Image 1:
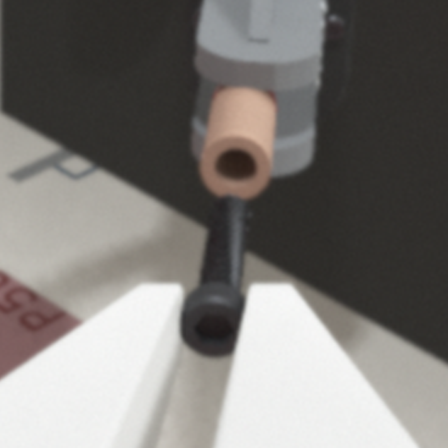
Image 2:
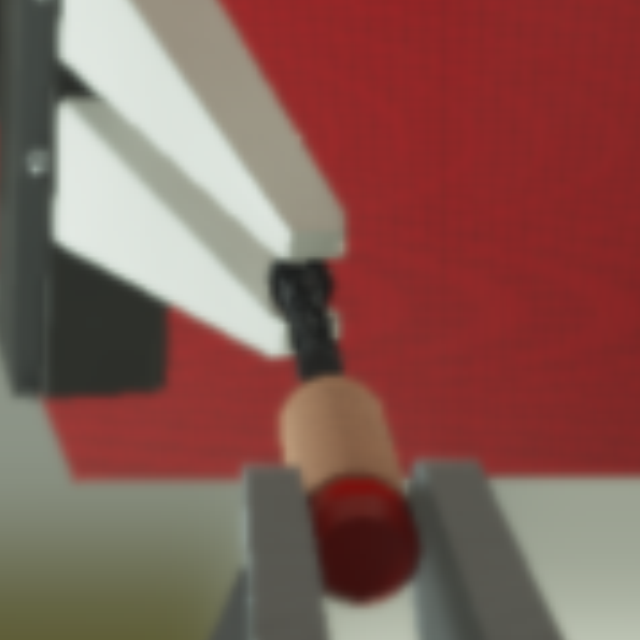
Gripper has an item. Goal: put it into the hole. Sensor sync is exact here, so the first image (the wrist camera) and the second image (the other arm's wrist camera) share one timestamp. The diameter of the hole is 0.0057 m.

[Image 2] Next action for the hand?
It's lined up and straight, so push it straight in.
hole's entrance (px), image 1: (235, 167)
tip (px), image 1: (230, 210)
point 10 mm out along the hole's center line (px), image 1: (231, 200)
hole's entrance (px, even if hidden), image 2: (332, 425)
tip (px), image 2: (320, 370)
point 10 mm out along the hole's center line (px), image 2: (323, 382)
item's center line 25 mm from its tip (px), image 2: (301, 287)
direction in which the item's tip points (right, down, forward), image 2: [0.00, 0.19, -0.98]
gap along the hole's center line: 12.9 mm
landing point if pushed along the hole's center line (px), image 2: (332, 425)
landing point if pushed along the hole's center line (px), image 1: (235, 167)
